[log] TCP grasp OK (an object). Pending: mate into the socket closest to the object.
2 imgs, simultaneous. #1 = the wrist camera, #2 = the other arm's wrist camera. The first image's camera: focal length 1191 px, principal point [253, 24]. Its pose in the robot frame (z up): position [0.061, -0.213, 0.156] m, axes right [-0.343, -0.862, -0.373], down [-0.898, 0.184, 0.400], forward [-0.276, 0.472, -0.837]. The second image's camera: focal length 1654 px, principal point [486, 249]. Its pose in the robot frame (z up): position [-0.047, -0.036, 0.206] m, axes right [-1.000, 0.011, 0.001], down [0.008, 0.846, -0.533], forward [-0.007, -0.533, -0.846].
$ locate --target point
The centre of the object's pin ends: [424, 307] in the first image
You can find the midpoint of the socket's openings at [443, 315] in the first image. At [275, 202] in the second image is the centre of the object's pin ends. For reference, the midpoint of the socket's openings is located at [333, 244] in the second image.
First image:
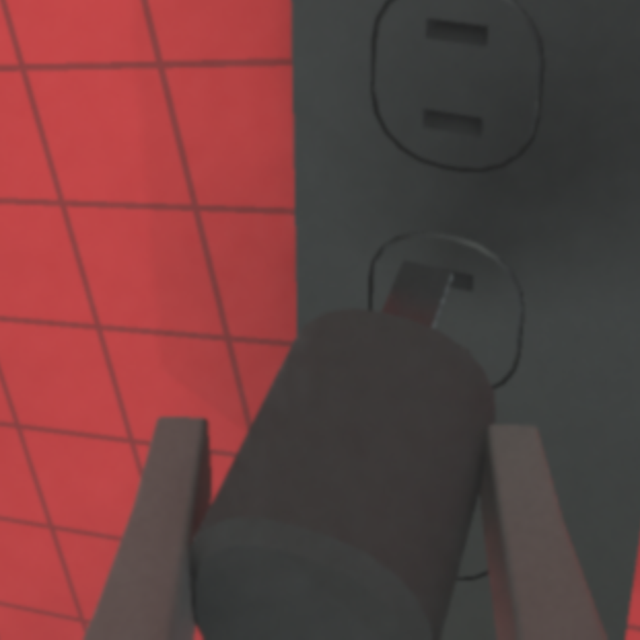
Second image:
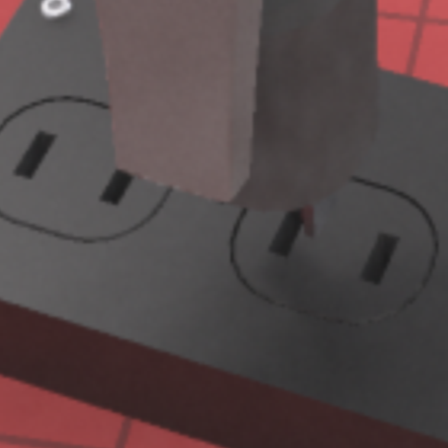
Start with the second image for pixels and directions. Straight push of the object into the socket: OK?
Not yet. Tilt the object's back end 2° to the left, pivoting on its tip. Turn it 3° anticlockwise, as seen from its back end. Move the object 6 mm to the right and 3 mm toward the viewer. Then guide it straight in.
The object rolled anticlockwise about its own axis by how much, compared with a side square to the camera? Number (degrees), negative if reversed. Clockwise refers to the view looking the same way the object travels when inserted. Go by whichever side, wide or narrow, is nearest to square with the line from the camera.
-32
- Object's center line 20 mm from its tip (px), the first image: [383, 415]
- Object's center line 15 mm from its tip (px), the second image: [266, 131]
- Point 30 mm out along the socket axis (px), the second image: [313, 103]
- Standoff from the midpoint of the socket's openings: 8 mm
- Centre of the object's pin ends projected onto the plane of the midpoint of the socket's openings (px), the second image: [281, 235]
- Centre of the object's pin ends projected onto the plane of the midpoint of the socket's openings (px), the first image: [438, 273]
